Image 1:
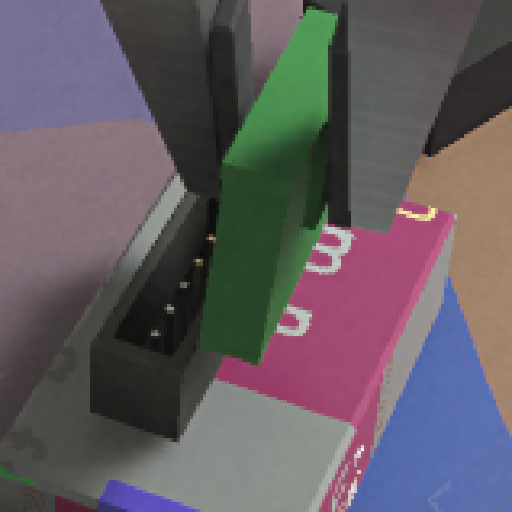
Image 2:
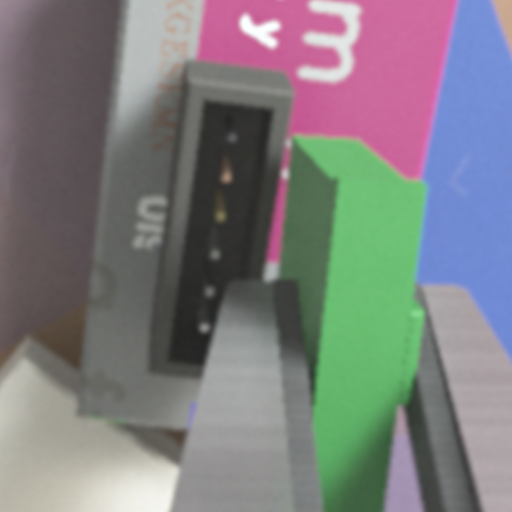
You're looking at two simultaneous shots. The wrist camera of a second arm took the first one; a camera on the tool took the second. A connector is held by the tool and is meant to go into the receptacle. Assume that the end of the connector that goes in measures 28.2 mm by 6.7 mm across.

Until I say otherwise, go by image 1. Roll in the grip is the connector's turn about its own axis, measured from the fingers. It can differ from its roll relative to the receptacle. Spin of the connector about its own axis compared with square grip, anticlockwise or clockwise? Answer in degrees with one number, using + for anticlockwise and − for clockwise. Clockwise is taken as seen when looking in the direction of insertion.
-3

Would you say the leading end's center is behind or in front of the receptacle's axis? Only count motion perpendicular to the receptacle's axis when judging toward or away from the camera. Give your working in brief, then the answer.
Image 1: leading end at (267, 277), receptacle at (192, 263)
Image 2: leading end at (309, 273), receptacle at (218, 240)
Let g be the gap along the axis, d the offset away from image 1's camera, and s the offset to the right in image 1
s ≈ 8.5 mm
In image 1 it looks -1.1 mm out along the axis: 0.71 g + 0.7 d - 0.02 s = -1.1
In image 2 it looks 4.8 mm out along the axis: 0.31 g - 0.95 d - 0.05 s = 4.8
Solving: g = 3.1 mm, d = -4.5 mm
Answer: in front

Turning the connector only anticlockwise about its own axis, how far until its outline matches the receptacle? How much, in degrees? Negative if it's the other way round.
-3

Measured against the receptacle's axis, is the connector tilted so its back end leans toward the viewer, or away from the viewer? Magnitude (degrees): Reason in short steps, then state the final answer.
If it were straight, the connector would be seen about 45° from end-on
It's seen about 48° from end-on
Its back end leans 48 - 45 = 3° away from the viewer, so its leading end points toward the viewer
Answer: away, 3 deg

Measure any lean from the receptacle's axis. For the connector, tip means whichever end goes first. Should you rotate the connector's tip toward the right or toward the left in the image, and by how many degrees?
Toward the right, 4°

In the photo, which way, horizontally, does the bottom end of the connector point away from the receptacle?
Left

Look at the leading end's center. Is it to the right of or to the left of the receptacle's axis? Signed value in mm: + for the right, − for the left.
+8.5

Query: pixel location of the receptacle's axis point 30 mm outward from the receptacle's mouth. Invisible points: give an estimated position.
(202, 58)

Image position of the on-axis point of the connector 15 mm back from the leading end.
(286, 173)

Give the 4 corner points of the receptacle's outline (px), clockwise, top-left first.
(209, 178), (266, 194), (172, 357), (111, 337)

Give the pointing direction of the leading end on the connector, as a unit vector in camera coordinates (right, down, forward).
[-0.04, 0.76, 0.65]

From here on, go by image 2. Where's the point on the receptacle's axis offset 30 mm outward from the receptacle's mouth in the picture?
(235, 353)

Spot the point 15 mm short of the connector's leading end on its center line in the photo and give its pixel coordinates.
(337, 318)

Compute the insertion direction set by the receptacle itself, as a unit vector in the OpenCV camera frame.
[-0.03, -0.37, 0.93]

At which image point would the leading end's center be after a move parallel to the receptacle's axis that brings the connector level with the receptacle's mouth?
(306, 264)

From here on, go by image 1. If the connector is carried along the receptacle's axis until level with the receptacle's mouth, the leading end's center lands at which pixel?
(265, 296)
